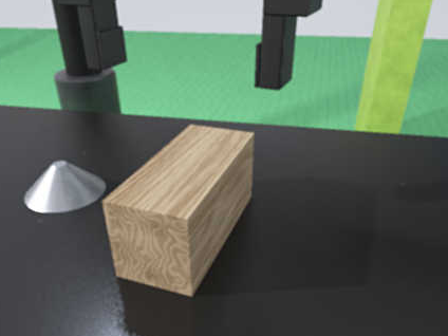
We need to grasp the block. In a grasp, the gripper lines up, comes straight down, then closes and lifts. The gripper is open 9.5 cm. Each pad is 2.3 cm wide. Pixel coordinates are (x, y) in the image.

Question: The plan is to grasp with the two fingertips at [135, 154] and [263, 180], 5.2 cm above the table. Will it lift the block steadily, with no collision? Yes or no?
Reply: Yes
